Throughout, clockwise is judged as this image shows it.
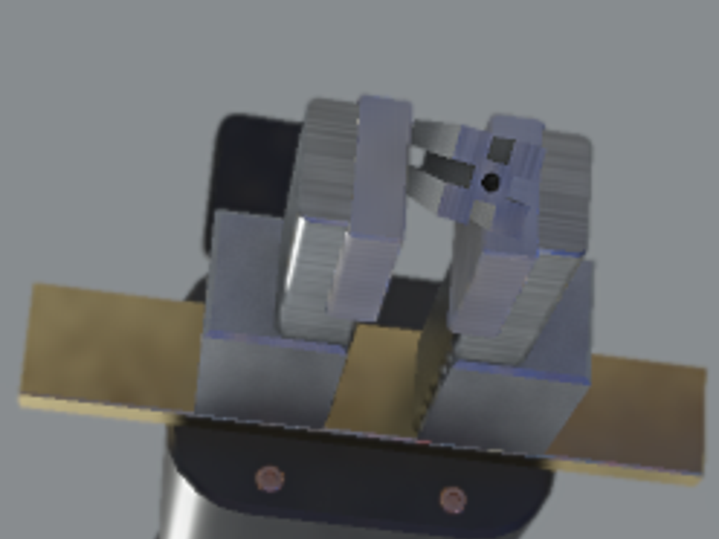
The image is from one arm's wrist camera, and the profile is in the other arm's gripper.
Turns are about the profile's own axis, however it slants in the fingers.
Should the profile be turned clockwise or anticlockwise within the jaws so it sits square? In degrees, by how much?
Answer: 7° anticlockwise
